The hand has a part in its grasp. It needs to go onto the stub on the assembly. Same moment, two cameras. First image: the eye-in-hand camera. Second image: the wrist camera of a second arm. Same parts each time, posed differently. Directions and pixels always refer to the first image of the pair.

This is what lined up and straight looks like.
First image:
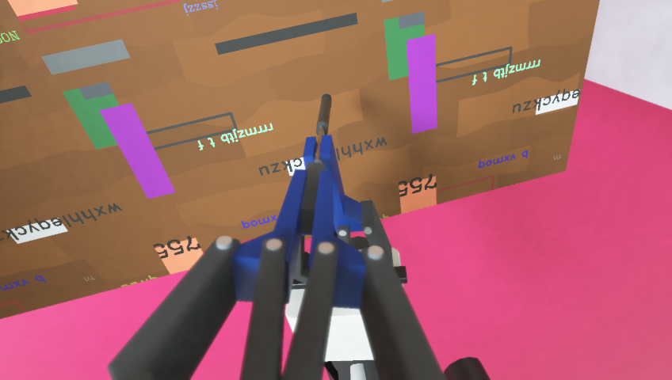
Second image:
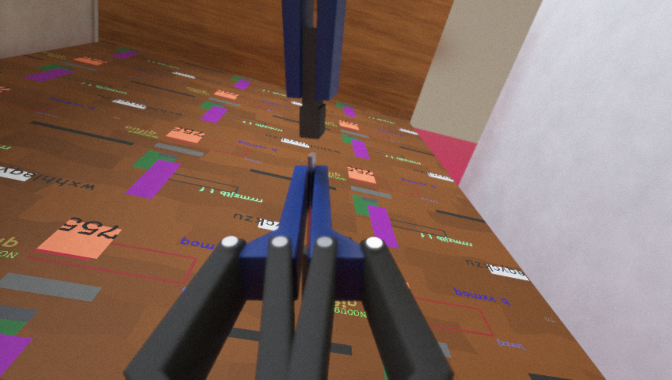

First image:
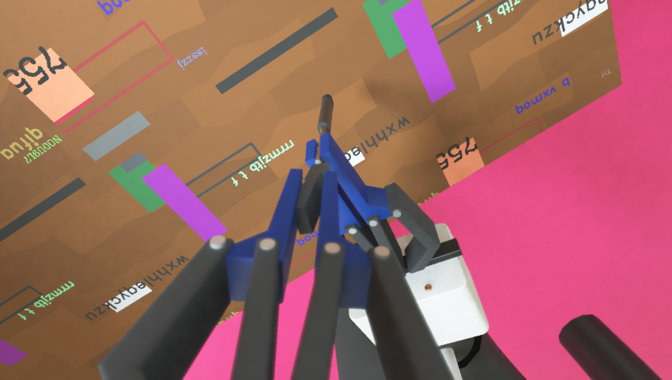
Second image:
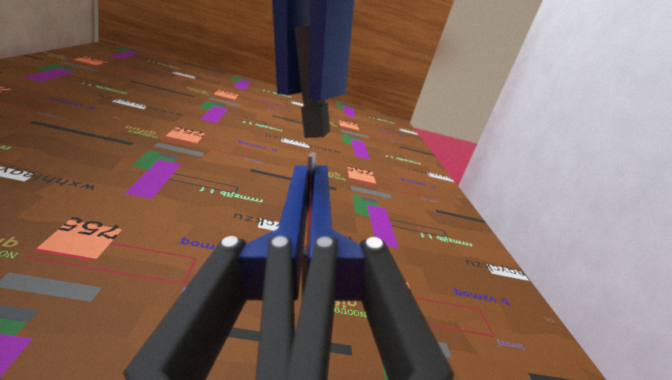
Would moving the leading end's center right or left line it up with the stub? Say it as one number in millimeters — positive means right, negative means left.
-2
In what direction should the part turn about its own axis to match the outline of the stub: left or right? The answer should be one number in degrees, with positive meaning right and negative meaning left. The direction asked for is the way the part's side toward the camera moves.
-2
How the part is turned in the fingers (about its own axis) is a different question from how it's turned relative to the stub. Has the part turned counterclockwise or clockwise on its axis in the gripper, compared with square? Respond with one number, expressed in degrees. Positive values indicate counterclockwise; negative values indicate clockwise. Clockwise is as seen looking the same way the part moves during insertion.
19
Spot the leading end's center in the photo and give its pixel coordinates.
(322, 173)

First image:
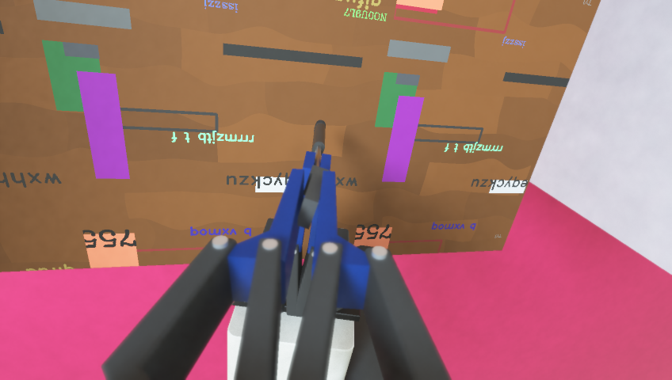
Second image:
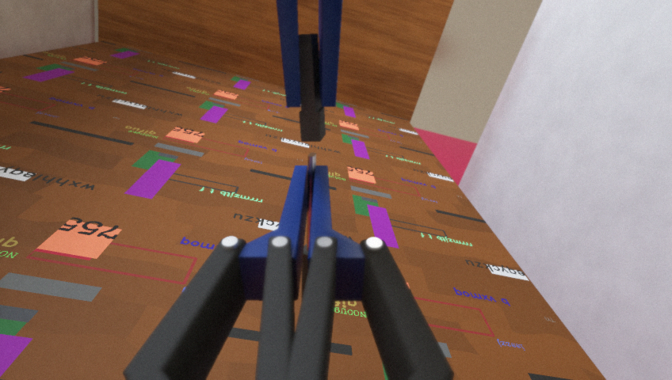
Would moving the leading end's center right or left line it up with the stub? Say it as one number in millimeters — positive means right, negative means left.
-1
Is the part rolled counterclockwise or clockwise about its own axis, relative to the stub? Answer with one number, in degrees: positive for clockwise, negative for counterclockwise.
-1
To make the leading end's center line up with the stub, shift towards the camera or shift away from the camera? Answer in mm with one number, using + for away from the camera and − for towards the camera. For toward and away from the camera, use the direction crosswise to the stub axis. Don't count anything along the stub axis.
3
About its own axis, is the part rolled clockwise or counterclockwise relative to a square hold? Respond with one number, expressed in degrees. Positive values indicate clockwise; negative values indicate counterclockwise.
15
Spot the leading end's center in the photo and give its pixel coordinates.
(317, 177)

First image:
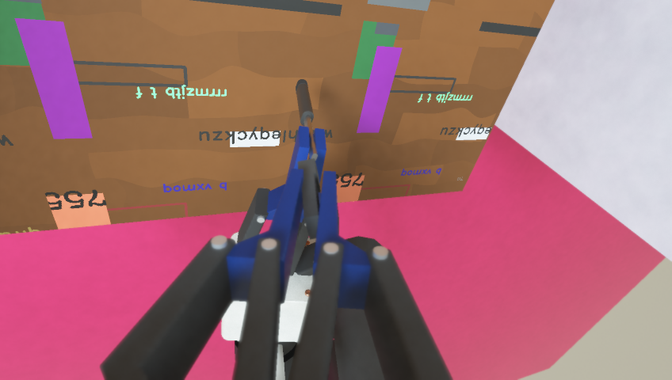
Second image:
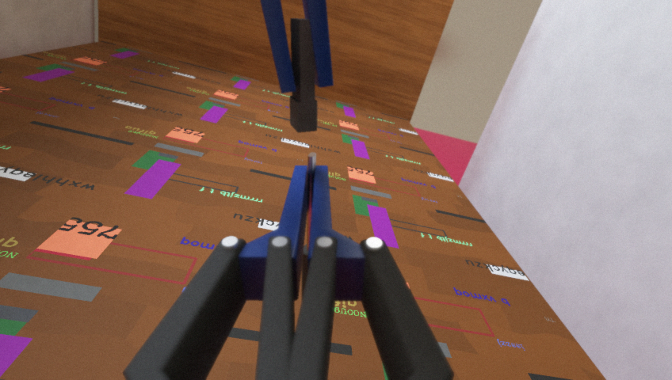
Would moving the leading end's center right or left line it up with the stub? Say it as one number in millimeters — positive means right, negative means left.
4
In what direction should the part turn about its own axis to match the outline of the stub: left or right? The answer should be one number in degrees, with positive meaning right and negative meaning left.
32
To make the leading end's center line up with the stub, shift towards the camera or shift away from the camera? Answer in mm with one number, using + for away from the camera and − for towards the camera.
1
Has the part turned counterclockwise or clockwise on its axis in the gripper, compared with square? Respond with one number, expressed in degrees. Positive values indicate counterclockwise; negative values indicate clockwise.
12
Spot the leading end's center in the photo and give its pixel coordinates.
(308, 169)

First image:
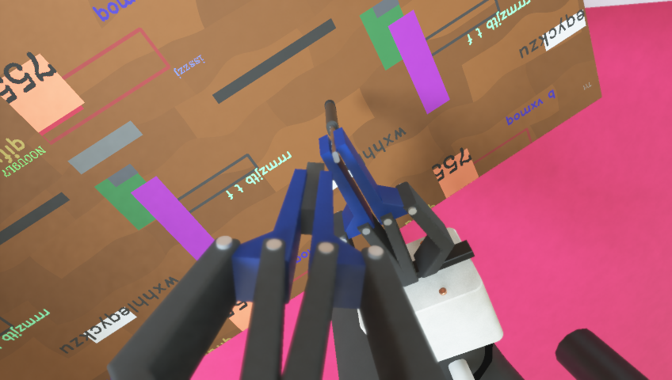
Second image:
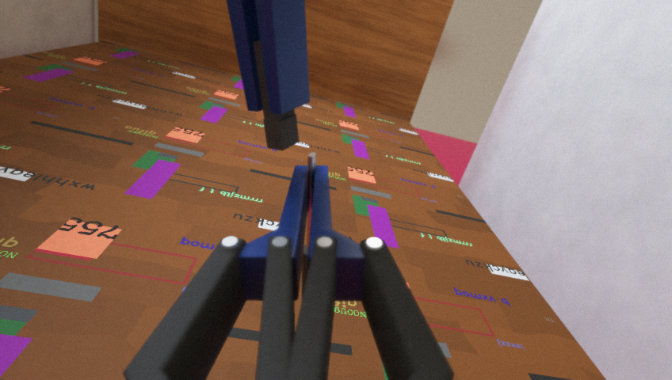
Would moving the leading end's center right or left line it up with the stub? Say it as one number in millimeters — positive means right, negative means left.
10
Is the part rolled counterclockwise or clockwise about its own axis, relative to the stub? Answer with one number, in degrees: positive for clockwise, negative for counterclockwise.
20
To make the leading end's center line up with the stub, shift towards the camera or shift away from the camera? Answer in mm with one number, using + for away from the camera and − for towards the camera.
-6
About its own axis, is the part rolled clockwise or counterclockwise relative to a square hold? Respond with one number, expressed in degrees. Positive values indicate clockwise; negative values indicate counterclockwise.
0
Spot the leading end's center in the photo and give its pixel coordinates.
(315, 172)

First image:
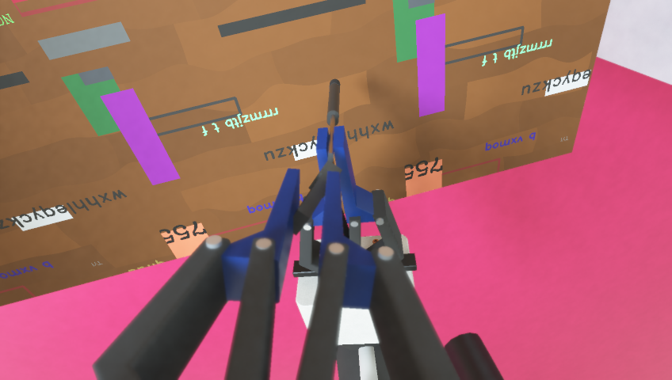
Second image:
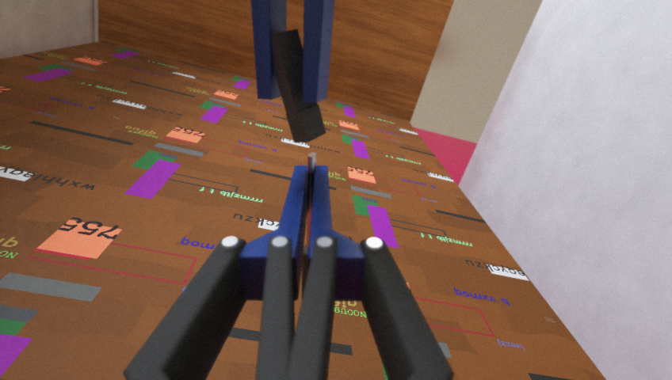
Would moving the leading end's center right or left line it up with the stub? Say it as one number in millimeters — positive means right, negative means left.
0
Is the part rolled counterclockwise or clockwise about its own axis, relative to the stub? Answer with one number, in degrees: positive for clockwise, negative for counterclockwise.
27
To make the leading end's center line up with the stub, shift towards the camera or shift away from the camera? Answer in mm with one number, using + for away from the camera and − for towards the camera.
-3
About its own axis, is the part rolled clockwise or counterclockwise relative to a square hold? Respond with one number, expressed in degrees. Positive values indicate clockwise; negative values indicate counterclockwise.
27
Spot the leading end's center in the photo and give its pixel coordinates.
(329, 172)
